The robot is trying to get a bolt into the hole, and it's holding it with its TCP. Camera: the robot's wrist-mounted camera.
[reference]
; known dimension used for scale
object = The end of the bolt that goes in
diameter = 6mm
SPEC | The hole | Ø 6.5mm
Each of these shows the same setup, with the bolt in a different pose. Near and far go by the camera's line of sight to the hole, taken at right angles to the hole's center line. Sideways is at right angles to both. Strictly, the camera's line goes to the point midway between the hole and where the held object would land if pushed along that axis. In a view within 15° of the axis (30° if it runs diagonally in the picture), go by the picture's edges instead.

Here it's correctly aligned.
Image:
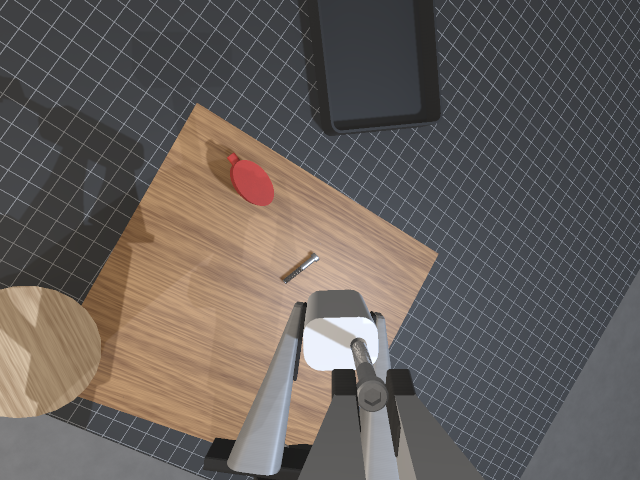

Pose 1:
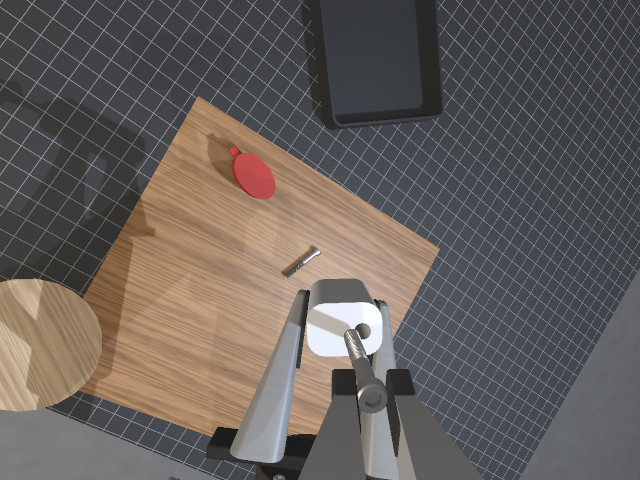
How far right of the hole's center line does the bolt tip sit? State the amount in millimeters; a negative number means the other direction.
-4.6

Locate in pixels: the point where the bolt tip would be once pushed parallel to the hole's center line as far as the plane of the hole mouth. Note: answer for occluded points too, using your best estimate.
[350, 333]

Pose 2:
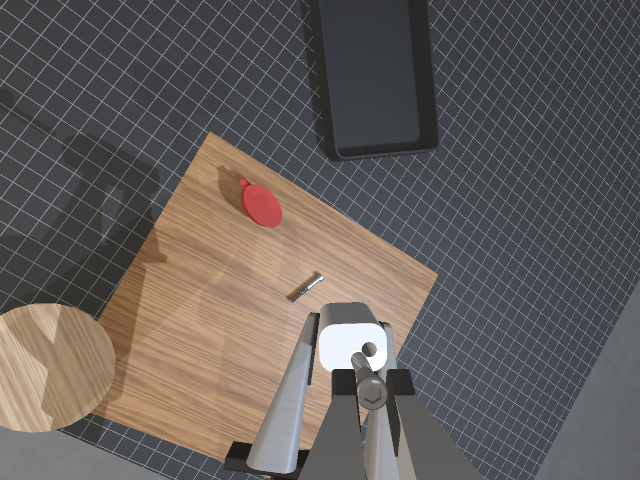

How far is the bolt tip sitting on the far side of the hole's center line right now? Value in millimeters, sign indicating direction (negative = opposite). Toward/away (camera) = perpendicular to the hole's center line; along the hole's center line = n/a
-3.9

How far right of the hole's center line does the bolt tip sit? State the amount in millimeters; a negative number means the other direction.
-5.4

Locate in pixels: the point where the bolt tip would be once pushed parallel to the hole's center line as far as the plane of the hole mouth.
[354, 345]

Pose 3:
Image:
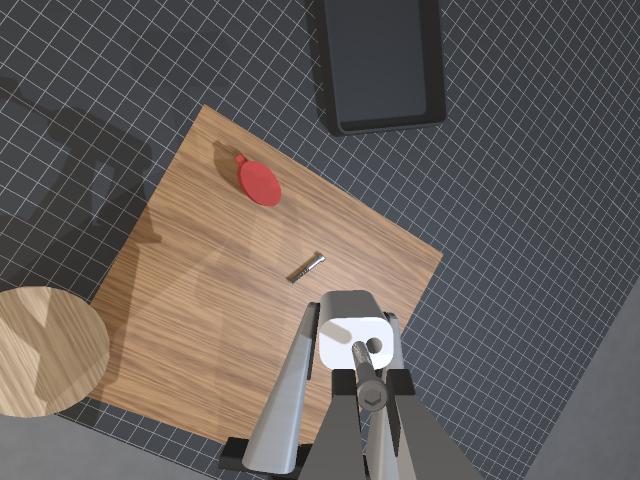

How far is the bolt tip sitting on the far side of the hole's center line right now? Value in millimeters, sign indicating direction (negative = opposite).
-2.5

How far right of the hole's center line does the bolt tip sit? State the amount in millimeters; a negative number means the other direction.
-5.7

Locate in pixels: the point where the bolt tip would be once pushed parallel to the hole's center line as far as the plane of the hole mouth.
[358, 344]

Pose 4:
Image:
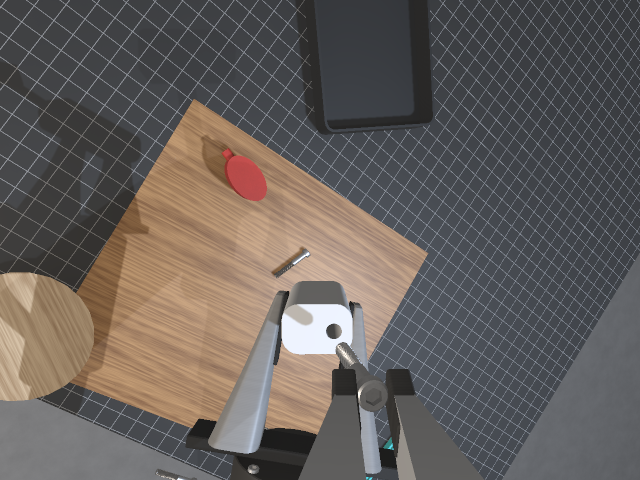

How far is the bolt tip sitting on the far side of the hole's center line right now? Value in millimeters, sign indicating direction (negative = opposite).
3.4

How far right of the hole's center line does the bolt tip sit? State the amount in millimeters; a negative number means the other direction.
2.5

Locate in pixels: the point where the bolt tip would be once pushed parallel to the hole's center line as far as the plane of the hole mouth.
[341, 338]

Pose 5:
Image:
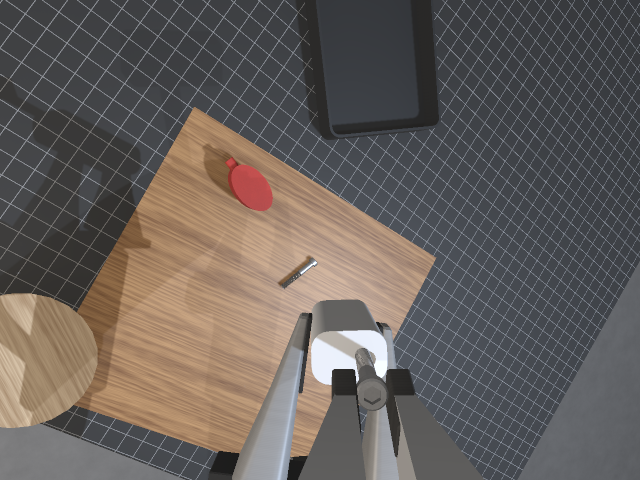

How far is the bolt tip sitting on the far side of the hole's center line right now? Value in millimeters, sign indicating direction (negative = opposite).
-2.2

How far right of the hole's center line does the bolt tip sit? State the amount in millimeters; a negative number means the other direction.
-1.2

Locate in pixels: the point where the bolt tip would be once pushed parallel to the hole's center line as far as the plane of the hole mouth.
[362, 354]

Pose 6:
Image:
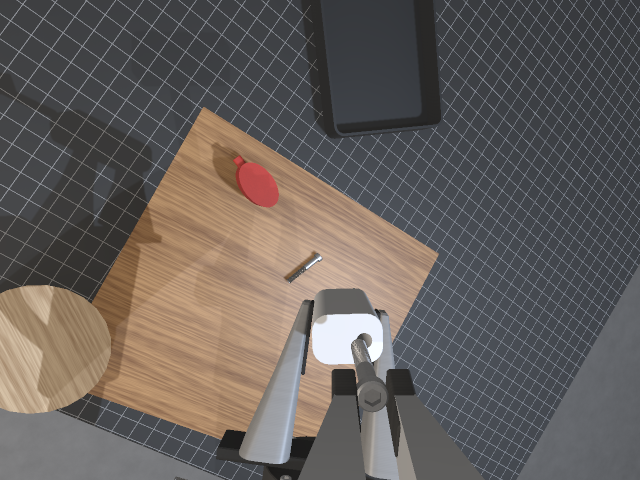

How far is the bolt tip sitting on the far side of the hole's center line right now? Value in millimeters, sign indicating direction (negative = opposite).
-3.0

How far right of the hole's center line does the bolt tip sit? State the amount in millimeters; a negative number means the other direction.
-2.8

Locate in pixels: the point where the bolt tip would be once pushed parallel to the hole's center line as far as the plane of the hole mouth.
[355, 335]

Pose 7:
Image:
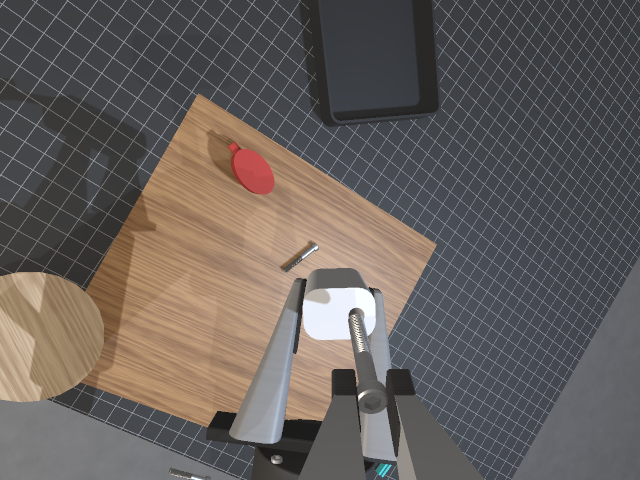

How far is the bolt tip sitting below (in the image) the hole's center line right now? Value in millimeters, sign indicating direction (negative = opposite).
-1.4

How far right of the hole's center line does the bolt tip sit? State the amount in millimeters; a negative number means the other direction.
-1.2

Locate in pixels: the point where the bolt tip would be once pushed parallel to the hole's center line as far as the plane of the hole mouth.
[353, 312]
